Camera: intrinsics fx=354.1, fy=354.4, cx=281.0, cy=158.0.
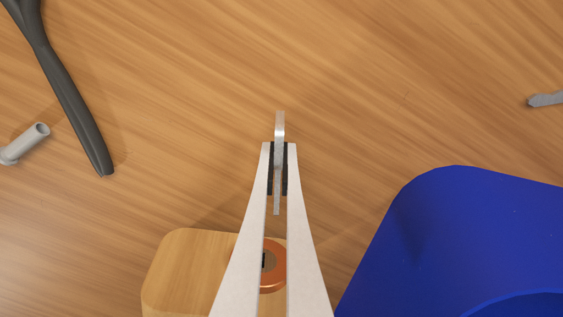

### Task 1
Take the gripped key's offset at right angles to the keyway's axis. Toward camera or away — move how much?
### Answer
11.3 mm toward the camera.

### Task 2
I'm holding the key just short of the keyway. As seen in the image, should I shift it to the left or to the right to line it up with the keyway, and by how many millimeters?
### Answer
To the left, 3.0 mm

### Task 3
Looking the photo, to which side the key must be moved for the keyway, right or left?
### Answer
Left

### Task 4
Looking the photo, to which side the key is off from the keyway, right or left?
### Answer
Right

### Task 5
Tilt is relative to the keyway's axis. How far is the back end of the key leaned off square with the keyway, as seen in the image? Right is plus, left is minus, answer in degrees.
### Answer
-6°

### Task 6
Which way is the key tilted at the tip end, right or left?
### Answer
Right

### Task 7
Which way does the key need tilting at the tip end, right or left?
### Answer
Left
